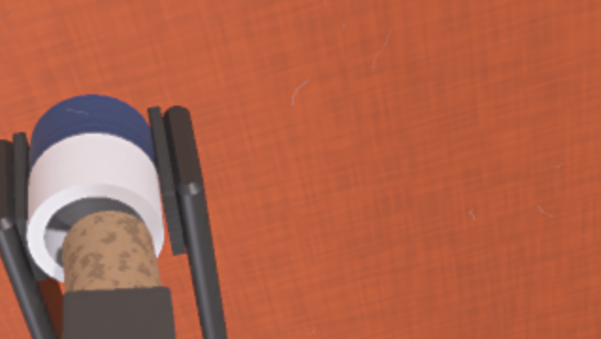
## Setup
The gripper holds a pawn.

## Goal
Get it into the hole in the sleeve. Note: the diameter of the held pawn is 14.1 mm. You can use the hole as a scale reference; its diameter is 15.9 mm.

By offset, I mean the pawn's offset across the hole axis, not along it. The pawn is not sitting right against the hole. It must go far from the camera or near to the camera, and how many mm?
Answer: Near to the camera, by 1 mm.
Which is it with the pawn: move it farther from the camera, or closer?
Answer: Move it closer to the camera, 1 mm.
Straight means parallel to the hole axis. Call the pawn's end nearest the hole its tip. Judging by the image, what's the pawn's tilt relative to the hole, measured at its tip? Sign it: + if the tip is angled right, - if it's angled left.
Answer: -2.9°
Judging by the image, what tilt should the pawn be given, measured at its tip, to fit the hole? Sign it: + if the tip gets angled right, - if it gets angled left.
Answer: 2.9°
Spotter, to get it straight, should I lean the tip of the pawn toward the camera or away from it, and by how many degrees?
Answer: Toward the camera, 3.7°
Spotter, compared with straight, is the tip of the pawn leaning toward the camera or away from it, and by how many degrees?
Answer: Away from the camera, 3.7°
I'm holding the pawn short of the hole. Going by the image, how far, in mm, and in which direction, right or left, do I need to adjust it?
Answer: 2 mm, left
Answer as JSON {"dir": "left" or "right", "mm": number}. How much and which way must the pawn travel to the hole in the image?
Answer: {"dir": "left", "mm": 2}
